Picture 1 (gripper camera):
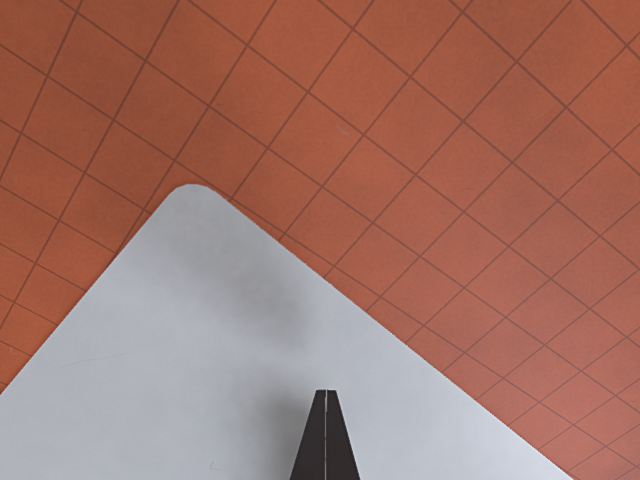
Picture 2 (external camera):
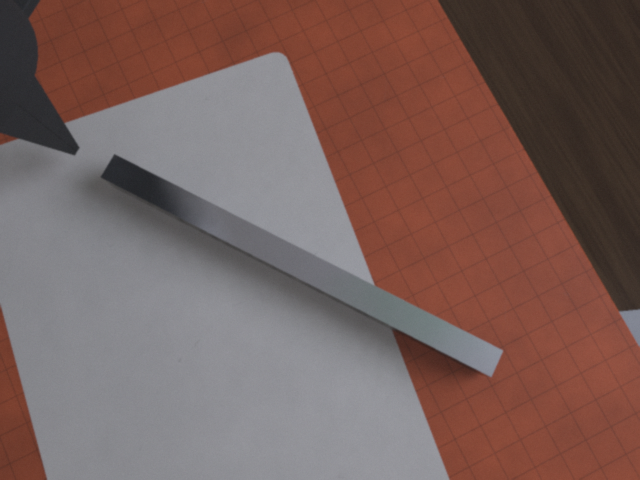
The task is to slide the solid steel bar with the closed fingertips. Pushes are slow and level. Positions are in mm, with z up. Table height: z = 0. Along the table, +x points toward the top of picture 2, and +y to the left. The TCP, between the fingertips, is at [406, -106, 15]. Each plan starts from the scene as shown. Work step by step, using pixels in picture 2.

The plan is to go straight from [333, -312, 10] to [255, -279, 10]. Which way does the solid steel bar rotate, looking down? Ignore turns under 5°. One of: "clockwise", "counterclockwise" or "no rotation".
Center of mass: [296, 264]
Path: [398, 264] to [344, 395]
Looking along the push, its line passes 57 mm left of the center of mass.
Pushing on the left turns it clockwise.
Answer: clockwise

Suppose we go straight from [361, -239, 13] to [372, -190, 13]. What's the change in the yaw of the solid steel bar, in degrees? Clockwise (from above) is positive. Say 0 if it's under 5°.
Center of mass: [296, 264]
Path: [279, 218] to [200, 202]
Looking along the push, its line passes 26 mm right of the center of mass.
The fingertip meets that side 75° from head-on, so it slides along it, and the force ends up near the center of mass.
Answer: 0

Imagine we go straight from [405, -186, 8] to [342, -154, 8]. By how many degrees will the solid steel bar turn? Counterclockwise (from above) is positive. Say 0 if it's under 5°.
Center of mass: [296, 264]
Path: [197, 153] to [142, 250]
Looking along the push, its line passes 90 mm right of the center of mass.
Pushing on the right turns it counterclockwise.
Answer: 18

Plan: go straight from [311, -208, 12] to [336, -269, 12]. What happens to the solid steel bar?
Center of mass: [296, 264]
Path: [226, 300] to [328, 258]
Looking along the push, its line passes 4 mm right of the center of mass.
That leaves almost no lever to turn it.
Answer: It slides along with almost no turn.

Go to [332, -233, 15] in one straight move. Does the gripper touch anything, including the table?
Path of the gripper's tip: [69, 147] to [268, 264]
Height above the table: 15 mm to 15 mm
After 25 mm, a finger hits the solid steel bar at [109, 161].
Answer: Yes.

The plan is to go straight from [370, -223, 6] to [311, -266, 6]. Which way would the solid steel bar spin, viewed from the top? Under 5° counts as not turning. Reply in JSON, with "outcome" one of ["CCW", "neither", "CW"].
Center of mass: [296, 264]
Path: [254, 207] to [322, 300]
The line of the push goes through the center of mass.
That leaves almost no lever to turn it.
Answer: {"outcome": "neither"}

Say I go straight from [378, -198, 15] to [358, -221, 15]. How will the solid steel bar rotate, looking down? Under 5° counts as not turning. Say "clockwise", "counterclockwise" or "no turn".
Center of mass: [296, 264]
Path: [213, 191] to [250, 222]
Looking along the push, its line passes 1 mm left of the center of mass.
That leaves almost no lever to turn it.
Answer: no turn

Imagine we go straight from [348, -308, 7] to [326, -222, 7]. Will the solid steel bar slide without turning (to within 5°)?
Center of mass: [296, 264]
Path: [389, 241] to [251, 276]
The line of the push goes through the center of mass.
That leaves almost no lever to turn it.
Answer: Yes.
